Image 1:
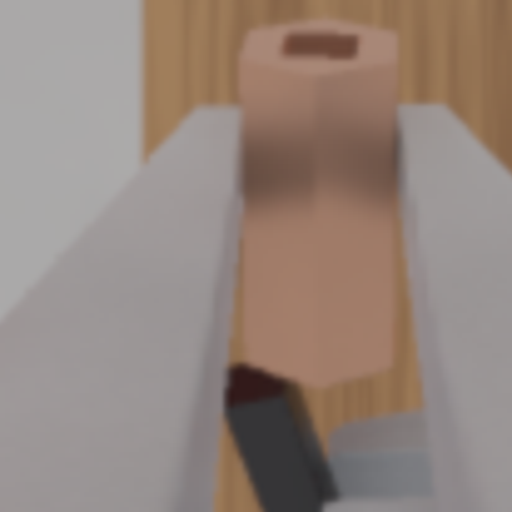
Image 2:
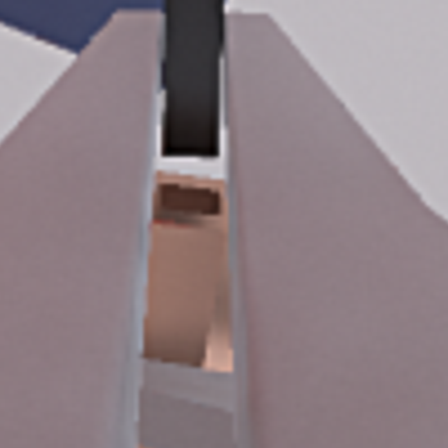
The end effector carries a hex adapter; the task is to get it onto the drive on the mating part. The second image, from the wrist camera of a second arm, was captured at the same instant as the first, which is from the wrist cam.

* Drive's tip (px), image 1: (254, 380)
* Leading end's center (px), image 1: (321, 346)
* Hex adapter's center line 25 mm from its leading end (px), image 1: (320, 95)
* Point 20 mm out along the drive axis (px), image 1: (188, 206)
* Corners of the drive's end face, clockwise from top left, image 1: (226, 366), (289, 353), (284, 396), (219, 409)
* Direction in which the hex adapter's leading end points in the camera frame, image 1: [0.00, 0.96, 0.29]
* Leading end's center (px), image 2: (190, 199)
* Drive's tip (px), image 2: (191, 140)
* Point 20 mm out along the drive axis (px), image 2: (188, 276)
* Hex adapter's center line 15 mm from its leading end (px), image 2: (169, 324)
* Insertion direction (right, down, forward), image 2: [0.03, -0.88, -0.47]
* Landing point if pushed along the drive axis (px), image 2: (190, 181)
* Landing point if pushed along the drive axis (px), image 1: (328, 366)

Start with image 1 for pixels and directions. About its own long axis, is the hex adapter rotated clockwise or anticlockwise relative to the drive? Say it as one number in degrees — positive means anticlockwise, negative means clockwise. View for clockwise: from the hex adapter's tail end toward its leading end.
1

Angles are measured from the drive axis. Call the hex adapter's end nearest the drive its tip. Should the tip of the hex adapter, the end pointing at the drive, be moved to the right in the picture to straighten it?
Yes

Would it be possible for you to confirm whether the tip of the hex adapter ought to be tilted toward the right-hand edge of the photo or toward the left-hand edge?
It ought to be tilted toward the right-hand edge.

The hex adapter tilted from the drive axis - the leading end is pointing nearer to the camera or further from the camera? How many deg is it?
Nearer, 3°

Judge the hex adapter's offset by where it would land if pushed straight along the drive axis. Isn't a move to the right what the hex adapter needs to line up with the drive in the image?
No

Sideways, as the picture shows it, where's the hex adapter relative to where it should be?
Too far right

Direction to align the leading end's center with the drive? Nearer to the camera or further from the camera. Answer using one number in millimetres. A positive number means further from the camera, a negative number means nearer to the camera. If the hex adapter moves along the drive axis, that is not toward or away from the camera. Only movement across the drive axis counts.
2.1

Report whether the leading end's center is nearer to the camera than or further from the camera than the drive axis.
Nearer
